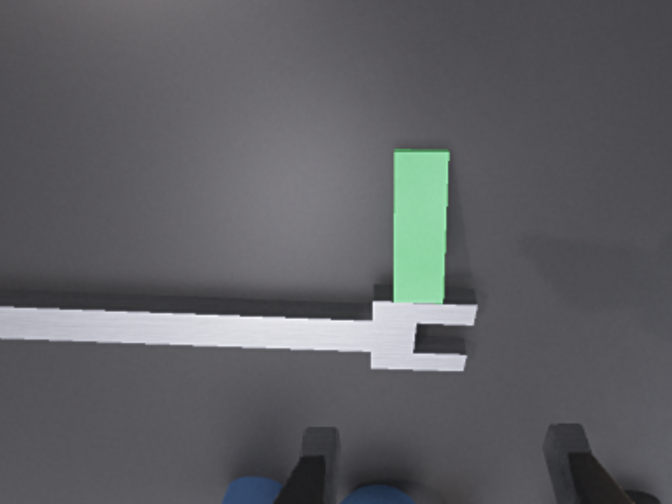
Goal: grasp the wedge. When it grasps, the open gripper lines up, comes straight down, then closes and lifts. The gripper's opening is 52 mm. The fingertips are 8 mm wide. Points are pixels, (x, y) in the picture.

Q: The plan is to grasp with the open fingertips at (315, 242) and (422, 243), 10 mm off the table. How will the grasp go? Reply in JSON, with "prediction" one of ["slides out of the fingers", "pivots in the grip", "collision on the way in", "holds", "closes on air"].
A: {"prediction": "collision on the way in"}
